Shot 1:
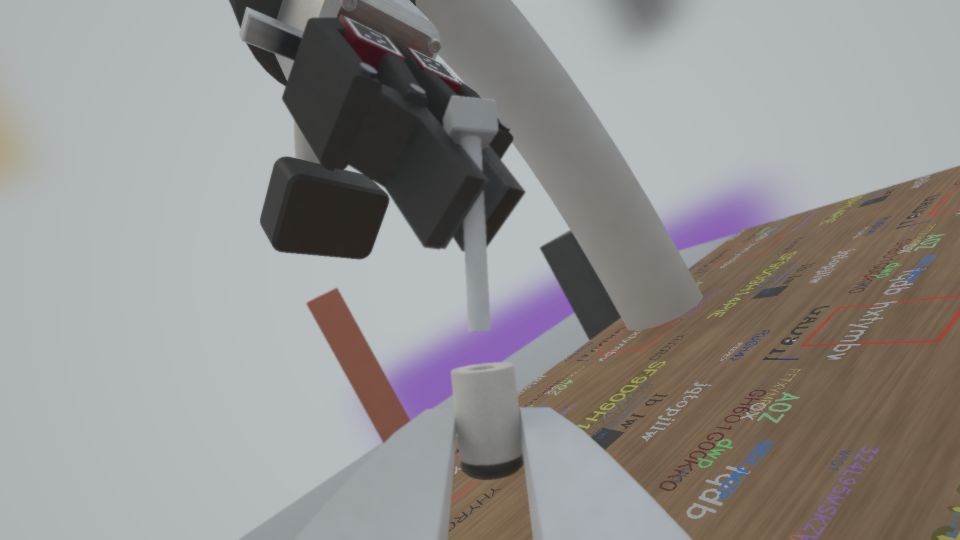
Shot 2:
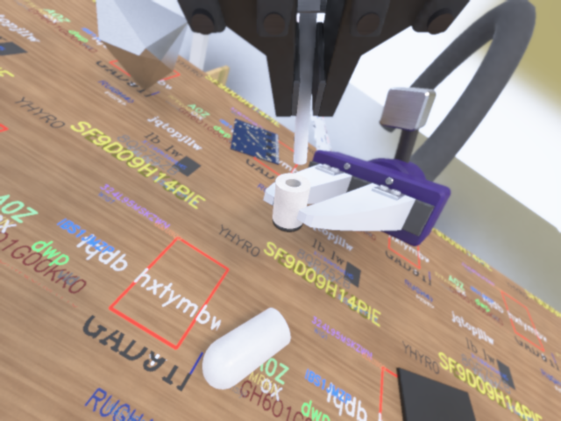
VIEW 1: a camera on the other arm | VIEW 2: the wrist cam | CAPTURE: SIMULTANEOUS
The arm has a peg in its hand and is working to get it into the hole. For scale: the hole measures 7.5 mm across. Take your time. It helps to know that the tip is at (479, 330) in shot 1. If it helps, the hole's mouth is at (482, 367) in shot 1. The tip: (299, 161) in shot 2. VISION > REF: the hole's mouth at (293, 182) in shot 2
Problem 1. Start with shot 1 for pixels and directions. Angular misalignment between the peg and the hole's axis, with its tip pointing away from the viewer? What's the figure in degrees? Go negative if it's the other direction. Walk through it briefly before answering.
If it were straight, the peg would be seen about 87° from end-on
It's seen about 91° from end-on
Its rear end leans 91 - 87 = 4° away from the viewer, so its tip points toward the viewer
=> -4
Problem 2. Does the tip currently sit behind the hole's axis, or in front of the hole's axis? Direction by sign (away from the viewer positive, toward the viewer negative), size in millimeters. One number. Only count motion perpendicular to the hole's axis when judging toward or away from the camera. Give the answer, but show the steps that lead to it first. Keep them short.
Shot 1: tip at (479, 330), hole at (482, 367)
Shot 2: tip at (299, 161), hole at (293, 182)
Let g be the gap along the axis, d the offset away from shot 1's camera, and s the offset to the right in shot 1
s ≈ 0.3 mm
In shot 1 it looks 9.1 mm out along the axis: 0.99 g + 0.13 d = 9.1
In shot 2 it looks 1.7 mm across the axis (right is positive): -0.59 d - 0.8 s = 1.7
Solving: g = 9.6 mm, d = -3.3 mm
=> -3.3
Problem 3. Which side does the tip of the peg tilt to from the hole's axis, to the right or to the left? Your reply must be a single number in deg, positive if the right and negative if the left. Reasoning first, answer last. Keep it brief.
Tip at (479, 330)
50 mm back along its center line: (470, 144)
If it were straight, that would be at (459, 140)
The difference has a component of 11.2 px to the right
At about 3.76 px/mm, that's 11.2 / 3.76 = 3.0 mm
Its rear end leans asin(3.0 / 50) = 3° that way, so its tip points to the left
=> -3
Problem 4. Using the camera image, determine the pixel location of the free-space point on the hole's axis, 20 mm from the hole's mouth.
(474, 290)
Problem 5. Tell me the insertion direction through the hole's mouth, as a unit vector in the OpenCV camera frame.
[0.11, 0.99, -0.08]
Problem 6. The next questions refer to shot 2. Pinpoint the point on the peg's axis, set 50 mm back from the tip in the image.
(308, 17)
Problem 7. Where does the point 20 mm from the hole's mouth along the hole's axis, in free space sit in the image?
(298, 141)
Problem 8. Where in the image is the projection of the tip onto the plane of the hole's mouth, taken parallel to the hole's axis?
(297, 179)
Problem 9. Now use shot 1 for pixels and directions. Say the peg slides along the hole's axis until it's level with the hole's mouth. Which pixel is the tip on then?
(483, 369)
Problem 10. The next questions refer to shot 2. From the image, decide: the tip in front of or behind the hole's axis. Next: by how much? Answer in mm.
behind, 2.8 mm
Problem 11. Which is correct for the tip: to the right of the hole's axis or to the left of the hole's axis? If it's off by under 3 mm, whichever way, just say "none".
none
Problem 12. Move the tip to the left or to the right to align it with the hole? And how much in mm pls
left, 1.7 mm
